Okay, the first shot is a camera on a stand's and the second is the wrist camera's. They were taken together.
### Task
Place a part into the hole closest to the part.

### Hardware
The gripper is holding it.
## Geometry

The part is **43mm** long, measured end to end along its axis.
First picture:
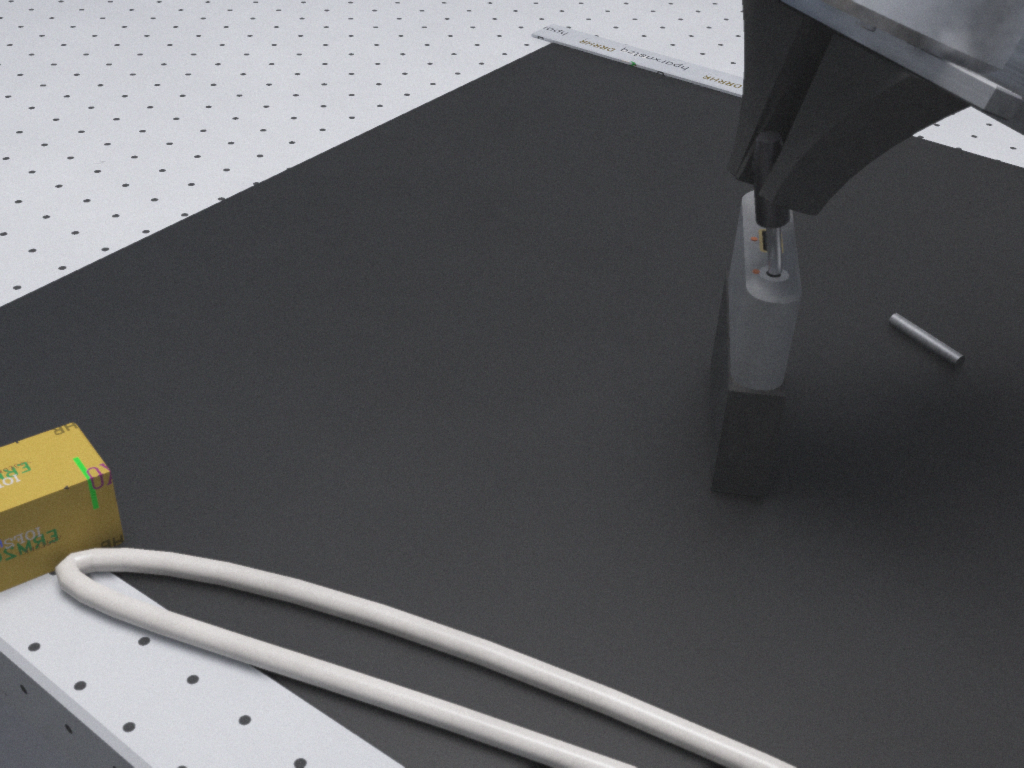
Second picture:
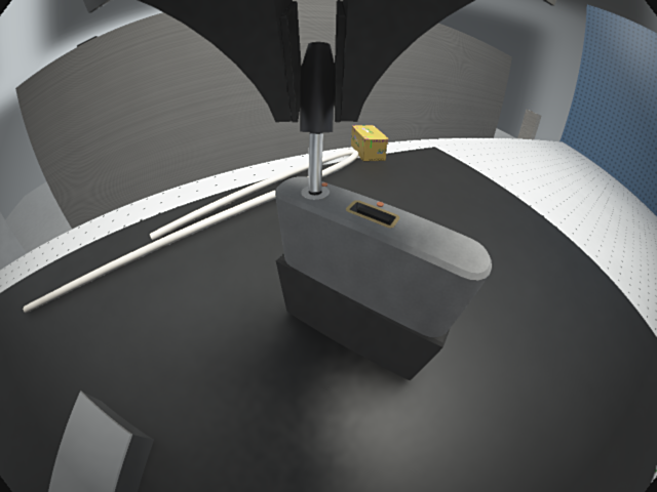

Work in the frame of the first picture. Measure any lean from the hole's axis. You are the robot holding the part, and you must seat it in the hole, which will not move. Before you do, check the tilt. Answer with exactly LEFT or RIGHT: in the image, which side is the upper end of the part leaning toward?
LEFT

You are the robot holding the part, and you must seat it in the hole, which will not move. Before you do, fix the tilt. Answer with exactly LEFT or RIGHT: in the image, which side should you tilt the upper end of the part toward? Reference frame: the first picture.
RIGHT

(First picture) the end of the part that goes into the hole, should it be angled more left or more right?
left

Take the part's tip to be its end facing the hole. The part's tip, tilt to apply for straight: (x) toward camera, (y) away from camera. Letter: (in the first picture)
x

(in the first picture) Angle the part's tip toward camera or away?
toward
